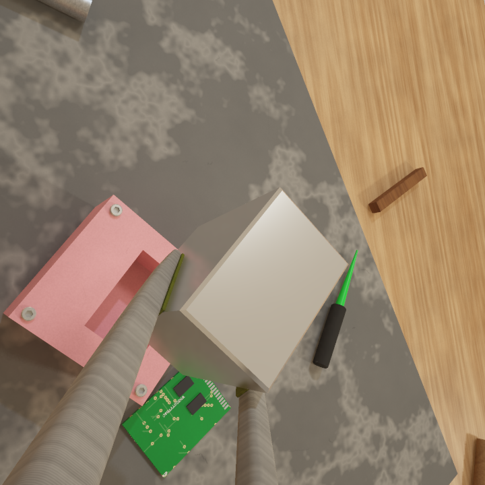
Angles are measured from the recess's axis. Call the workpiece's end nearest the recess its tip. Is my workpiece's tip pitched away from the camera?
Yes.
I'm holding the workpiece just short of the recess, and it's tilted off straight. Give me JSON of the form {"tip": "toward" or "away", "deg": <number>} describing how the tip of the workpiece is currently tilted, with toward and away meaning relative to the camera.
{"tip": "away", "deg": 2}
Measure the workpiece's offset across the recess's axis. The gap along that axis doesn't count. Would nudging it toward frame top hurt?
Yes
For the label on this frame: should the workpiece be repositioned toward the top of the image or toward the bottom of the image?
Bottom
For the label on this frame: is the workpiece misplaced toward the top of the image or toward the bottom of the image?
Top
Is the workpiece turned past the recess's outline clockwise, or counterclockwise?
clockwise
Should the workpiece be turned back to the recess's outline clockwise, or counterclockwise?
counterclockwise
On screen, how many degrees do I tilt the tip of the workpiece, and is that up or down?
4°, up
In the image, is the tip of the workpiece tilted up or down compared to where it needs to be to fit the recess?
down
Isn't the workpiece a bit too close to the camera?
Yes
